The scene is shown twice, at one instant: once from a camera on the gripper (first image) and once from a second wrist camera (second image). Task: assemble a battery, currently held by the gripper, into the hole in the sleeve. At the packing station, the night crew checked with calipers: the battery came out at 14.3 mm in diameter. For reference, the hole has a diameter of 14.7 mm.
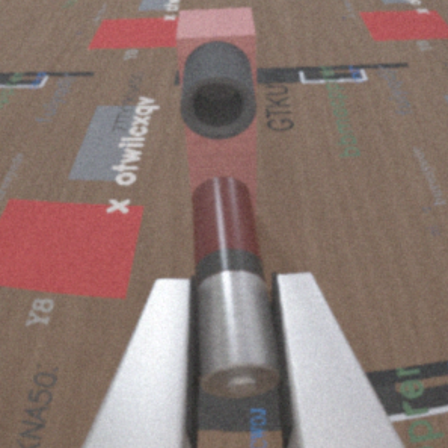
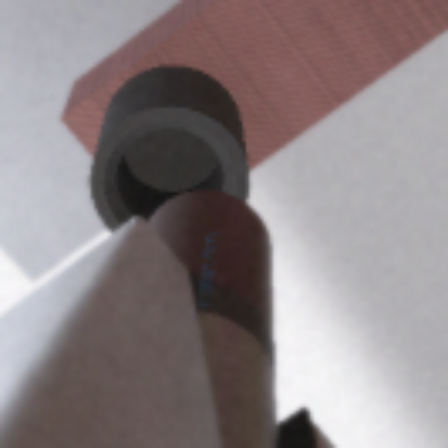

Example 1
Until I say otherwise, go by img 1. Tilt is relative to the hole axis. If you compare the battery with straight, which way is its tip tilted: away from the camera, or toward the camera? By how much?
Away from the camera, 2 degrees
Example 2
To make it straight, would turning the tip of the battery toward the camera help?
Yes
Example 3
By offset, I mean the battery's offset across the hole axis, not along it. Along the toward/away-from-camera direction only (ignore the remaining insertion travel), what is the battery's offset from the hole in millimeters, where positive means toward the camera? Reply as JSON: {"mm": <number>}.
{"mm": -5.8}
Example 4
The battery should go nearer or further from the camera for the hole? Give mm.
Nearer, 5.8 mm.
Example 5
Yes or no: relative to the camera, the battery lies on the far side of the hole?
Yes
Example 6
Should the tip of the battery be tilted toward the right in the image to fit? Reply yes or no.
yes
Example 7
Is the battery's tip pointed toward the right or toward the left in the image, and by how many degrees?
Toward the left, 3°
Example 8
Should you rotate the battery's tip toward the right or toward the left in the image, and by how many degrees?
Toward the right, 3°
